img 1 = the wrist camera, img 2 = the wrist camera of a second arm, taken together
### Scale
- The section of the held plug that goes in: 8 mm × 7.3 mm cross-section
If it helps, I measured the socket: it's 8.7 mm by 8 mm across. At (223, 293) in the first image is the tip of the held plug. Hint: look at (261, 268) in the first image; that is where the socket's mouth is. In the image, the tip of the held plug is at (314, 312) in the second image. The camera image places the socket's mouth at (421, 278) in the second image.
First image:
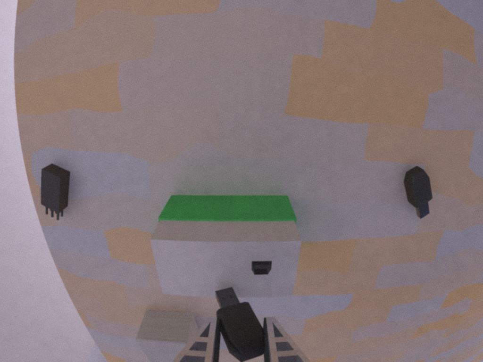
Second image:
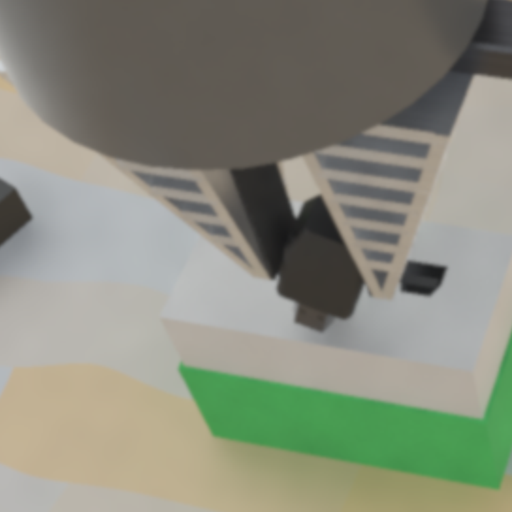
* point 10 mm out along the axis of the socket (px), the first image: (263, 283)
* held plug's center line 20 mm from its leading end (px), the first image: (239, 327)
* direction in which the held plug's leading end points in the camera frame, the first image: [-0.36, -0.39, 0.85]
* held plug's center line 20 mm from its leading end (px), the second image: (328, 261)
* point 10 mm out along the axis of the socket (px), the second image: (413, 246)
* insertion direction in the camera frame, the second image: [0.04, 0.54, 0.84]
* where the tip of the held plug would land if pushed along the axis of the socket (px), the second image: (317, 320)
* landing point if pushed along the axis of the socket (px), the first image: (224, 289)

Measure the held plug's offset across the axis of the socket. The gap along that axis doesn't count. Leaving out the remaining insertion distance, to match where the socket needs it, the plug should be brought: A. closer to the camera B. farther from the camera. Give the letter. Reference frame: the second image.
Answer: B

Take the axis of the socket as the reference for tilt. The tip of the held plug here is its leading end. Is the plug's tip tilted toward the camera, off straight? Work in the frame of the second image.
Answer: No.

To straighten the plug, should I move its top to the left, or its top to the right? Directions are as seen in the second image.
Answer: Top to the left

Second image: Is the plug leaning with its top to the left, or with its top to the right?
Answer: Top to the right
